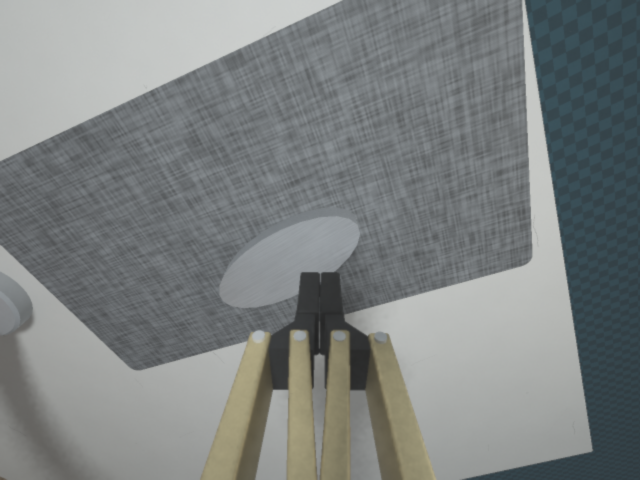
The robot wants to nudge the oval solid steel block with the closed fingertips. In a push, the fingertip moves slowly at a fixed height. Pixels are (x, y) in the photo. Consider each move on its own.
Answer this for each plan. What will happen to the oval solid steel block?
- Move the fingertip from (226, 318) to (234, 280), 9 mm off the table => It slides, and turns clockwise by about 15° (seen from above).
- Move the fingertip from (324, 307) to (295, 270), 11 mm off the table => It slides along with almost no turn.
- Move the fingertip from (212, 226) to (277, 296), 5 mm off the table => It slides, and turns counterclockwise by about 45° (seen from above).
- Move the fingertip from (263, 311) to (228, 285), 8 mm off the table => It slides, and turns clockwise by about 25° (seen from above).
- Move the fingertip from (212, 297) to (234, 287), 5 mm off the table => It slides along with almost no turn.
